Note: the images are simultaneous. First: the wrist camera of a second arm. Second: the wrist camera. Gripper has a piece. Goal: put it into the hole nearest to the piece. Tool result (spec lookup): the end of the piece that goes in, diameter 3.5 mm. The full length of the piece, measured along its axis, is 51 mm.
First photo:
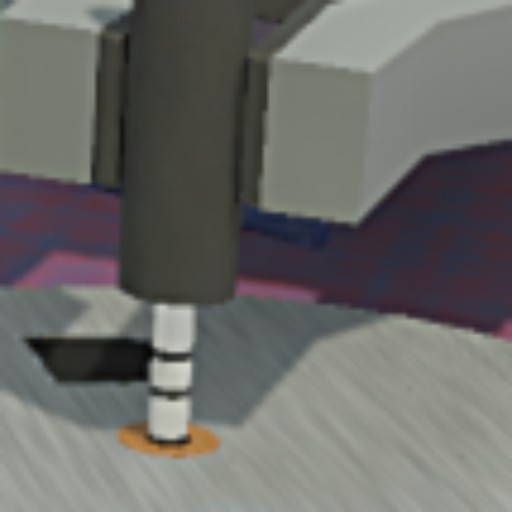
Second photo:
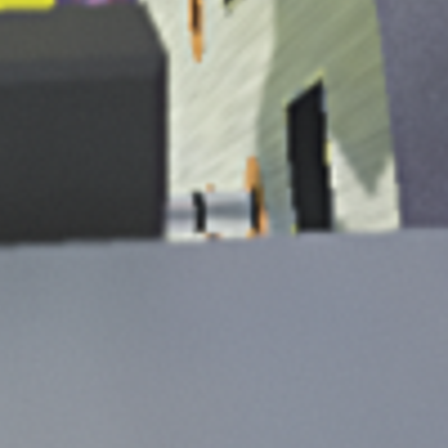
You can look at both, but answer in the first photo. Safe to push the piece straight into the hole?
Yes. It's lined up and straight, so slide it straight in.
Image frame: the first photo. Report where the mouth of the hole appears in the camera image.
(168, 439)
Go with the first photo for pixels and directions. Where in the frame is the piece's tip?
(166, 437)
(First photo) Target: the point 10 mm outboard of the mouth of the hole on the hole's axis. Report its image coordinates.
(174, 334)
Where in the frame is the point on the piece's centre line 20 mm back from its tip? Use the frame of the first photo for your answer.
(180, 223)
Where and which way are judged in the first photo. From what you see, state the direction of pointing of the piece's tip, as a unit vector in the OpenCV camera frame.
[-0.14, 0.92, 0.37]
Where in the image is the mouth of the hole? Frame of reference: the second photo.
(255, 211)
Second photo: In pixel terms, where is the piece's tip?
(253, 209)
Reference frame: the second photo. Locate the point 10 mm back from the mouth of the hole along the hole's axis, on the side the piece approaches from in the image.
(135, 216)
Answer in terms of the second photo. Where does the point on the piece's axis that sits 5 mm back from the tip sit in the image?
(193, 212)
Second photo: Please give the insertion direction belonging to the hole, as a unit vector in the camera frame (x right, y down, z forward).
[1.00, -0.05, 0.01]
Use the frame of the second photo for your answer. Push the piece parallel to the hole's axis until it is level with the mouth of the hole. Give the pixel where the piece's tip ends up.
(255, 209)
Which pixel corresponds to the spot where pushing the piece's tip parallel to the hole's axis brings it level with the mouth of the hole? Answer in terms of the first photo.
(166, 438)
